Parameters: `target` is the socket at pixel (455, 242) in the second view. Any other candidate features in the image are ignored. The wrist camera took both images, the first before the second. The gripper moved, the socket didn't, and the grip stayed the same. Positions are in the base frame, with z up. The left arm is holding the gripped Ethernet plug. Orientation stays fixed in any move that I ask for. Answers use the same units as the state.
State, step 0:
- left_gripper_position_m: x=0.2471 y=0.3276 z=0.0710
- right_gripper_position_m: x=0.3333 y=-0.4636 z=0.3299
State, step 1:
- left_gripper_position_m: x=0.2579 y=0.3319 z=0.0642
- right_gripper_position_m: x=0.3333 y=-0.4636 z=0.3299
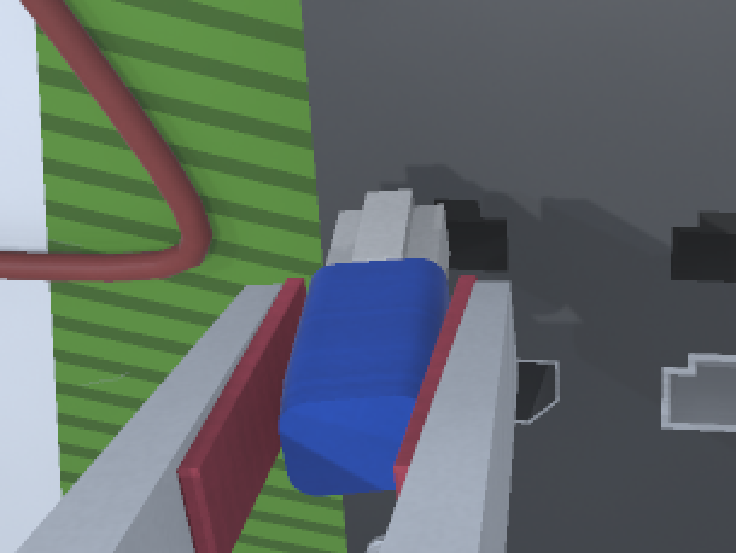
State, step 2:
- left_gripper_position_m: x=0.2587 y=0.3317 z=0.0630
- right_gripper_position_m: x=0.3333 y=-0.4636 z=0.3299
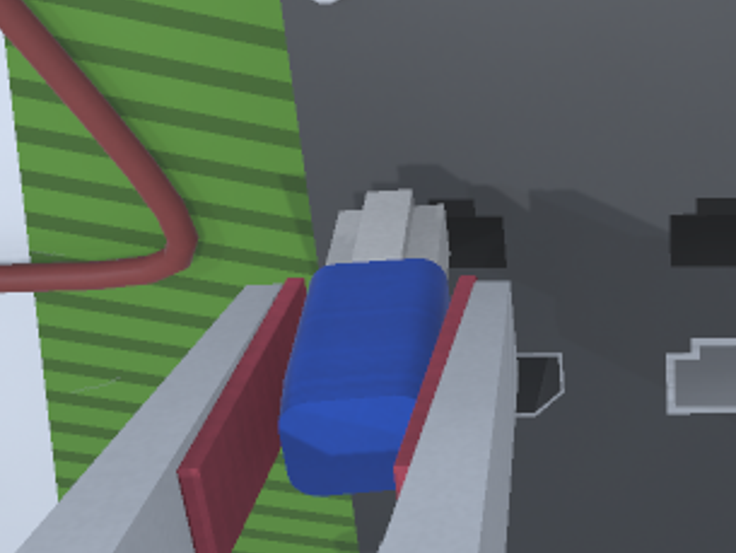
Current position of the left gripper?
x=0.2587 y=0.3317 z=0.0630

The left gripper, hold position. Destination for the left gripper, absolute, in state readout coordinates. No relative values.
x=0.2587 y=0.3317 z=0.0630
